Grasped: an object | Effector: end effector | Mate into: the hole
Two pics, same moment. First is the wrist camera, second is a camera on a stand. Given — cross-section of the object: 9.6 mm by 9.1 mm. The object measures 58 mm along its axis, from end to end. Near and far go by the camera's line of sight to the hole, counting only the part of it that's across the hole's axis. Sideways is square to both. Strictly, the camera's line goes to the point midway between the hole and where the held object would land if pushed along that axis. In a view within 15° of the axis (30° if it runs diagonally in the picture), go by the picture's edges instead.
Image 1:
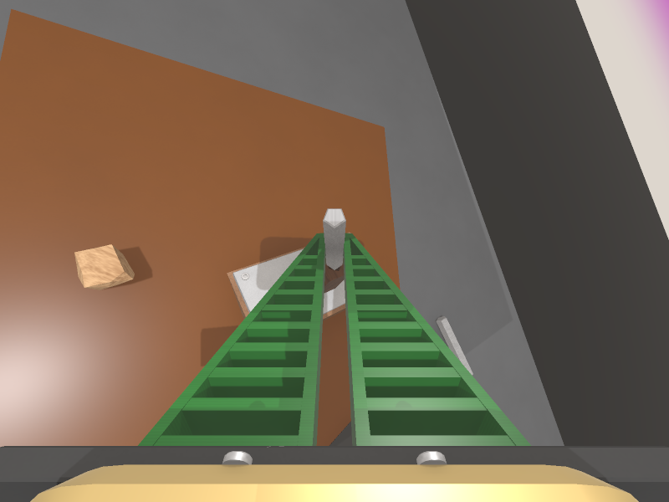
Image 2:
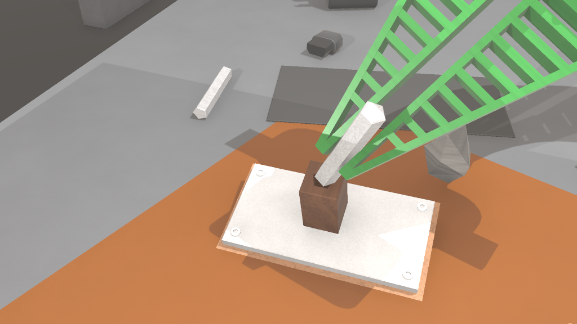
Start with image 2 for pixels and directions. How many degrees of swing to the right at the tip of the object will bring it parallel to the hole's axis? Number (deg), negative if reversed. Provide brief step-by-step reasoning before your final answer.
Tip at (324, 177)
50 mm back along its center line: (366, 122)
If it were straight, that would be at (320, 100)
The difference has a component of 44.4 px to the right
At about 2.72 px/mm, that's 44.4 / 2.72 = 16.3 mm
Its back end leans asin(16.3 / 50) = 19° that way, so its tip points to the left
So: 19
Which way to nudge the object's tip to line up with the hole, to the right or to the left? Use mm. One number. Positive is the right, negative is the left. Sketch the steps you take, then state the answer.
Tip at (324, 177), hole at (323, 179)
Gap along the axis ≈ 1.8 mm
Pushed straight in, it lands at (325, 179)
Its miss has a component of 1.6 px to the right
Scale that way ≈ 2.23 px/mm
Offset = 1.6 / 2.23 = 0.7 mm
So: -0.7
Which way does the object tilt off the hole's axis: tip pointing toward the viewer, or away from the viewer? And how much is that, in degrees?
Away, 11°
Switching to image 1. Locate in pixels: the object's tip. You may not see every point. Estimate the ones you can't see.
(334, 262)
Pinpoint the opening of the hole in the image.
(334, 263)
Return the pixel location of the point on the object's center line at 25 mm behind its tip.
(334, 246)
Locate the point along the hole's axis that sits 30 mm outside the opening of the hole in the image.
(354, 239)
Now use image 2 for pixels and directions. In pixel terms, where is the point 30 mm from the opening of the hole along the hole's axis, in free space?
(320, 137)
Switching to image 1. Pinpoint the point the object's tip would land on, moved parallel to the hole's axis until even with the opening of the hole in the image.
(333, 263)
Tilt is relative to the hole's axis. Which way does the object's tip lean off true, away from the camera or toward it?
Away
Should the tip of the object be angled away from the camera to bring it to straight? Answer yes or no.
no
